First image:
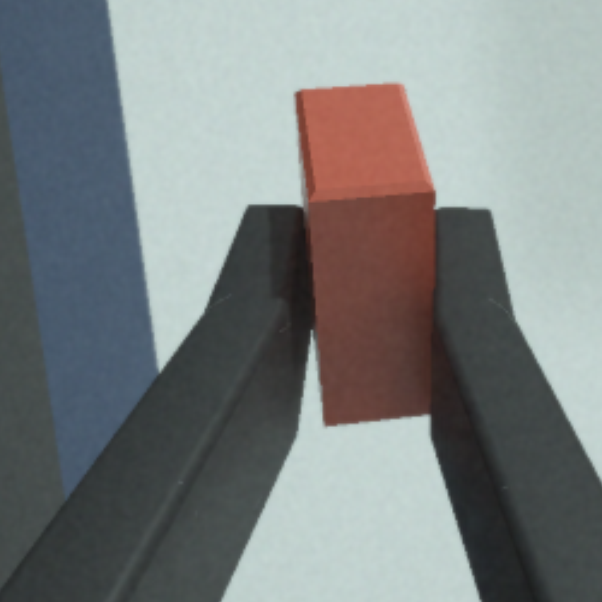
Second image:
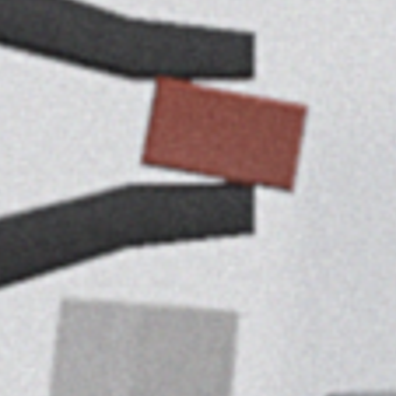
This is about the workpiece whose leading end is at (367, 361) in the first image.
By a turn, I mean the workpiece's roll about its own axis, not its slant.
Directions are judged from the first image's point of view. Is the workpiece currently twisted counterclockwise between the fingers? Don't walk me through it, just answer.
yes
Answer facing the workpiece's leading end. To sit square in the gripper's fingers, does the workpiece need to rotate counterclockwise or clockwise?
counterclockwise
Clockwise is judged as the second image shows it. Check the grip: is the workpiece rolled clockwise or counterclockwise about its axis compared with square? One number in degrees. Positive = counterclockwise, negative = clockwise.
-10
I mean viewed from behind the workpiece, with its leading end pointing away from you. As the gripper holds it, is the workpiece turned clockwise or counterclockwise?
counterclockwise
